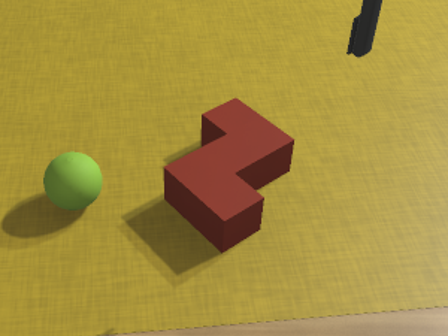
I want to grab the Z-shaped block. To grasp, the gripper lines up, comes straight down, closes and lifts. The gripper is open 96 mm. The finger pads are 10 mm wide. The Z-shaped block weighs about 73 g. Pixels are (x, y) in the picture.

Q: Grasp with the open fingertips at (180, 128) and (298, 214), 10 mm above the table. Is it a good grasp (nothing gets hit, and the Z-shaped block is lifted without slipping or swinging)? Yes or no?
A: Yes
